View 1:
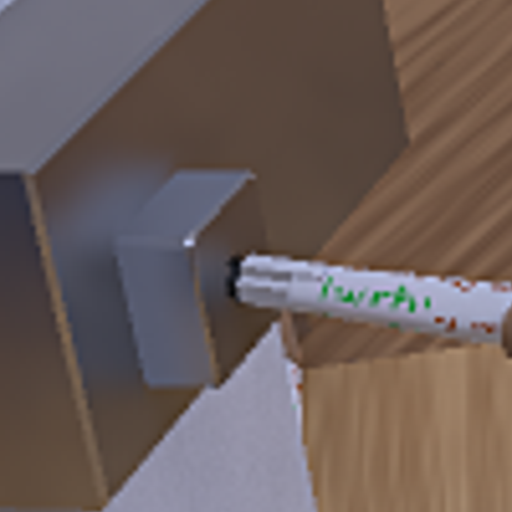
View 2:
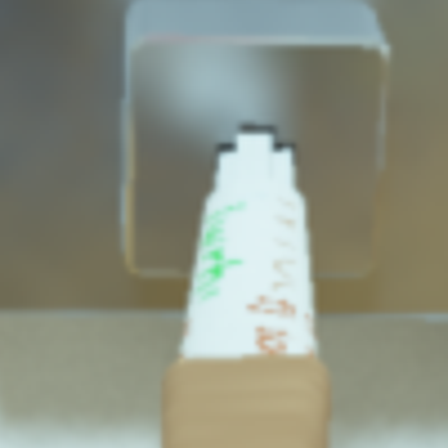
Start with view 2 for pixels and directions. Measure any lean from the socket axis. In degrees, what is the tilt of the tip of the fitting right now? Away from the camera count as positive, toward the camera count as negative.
-3°

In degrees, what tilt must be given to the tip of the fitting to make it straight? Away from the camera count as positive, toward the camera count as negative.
+3°

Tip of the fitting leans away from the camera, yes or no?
No

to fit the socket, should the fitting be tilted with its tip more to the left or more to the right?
left

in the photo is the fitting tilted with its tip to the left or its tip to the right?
right

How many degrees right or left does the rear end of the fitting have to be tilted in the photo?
6° right.
